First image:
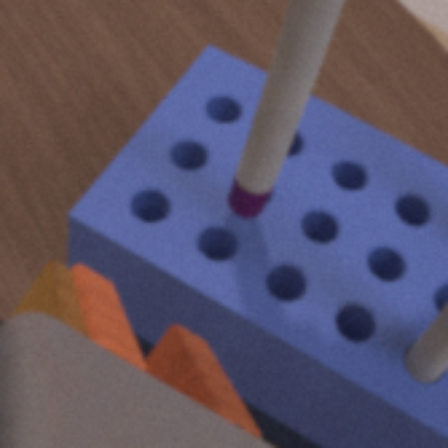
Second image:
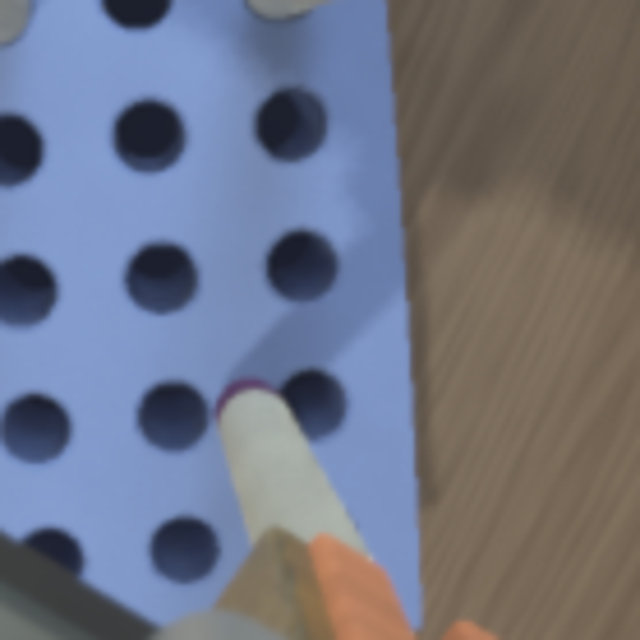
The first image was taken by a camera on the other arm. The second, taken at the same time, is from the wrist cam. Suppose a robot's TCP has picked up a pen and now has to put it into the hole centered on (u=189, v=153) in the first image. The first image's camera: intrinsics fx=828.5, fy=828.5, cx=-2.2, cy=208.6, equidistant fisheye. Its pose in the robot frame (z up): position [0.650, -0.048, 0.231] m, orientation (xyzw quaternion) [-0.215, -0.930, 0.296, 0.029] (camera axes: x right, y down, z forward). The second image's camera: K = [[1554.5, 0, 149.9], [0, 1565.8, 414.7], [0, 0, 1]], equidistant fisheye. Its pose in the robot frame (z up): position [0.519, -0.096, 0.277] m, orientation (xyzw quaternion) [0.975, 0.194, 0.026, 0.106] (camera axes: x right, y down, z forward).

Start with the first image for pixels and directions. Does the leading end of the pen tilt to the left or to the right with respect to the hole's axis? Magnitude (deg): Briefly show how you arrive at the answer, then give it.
Leading end at (245, 204)
50 mm back along its center line: (291, 76)
If it were straight, that would be at (282, 71)
The difference has a component of 9.3 px to the right
At about 4.61 px/mm, that's 9.3 / 4.61 = 2.0 mm
Its tail end leans asin(2.0 / 50) = 2° that way, so its leading end points to the left
Final answer: 2 deg left
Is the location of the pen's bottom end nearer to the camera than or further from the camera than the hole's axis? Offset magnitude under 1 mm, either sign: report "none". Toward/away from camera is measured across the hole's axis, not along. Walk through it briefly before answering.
The first image: leading end at (245, 204), hole at (189, 153)
The second image: leading end at (248, 411), hole at (185, 551)
Let g be the gap along the axis, d the offset away from the first image's camera, and s the offset to the right in the first image
s ≈ 18.1 mm
In the first image it looks -10.2 mm out along the axis: 0.63 g + 0.78 d - 0.05 s = -10.2
In the second image it looks 11.5 mm across the axis (right is positive): -0.96 d - 0.29 s = 11.5
Solving: g = 6.8 mm, d = -17.4 mm
Final answer: Nearer
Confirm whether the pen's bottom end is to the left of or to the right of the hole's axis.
Right
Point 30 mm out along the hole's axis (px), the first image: (201, 81)
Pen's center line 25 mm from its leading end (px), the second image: (262, 443)
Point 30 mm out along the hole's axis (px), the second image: (192, 618)
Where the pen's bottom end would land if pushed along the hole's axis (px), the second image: (245, 401)
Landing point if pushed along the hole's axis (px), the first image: (240, 218)
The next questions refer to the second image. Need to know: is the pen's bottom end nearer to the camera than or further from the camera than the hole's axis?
Nearer
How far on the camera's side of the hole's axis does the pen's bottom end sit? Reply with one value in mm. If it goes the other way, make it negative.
21.3
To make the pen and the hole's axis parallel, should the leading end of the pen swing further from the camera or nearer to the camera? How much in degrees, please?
2 deg nearer
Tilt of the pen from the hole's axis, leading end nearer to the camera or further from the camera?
Further
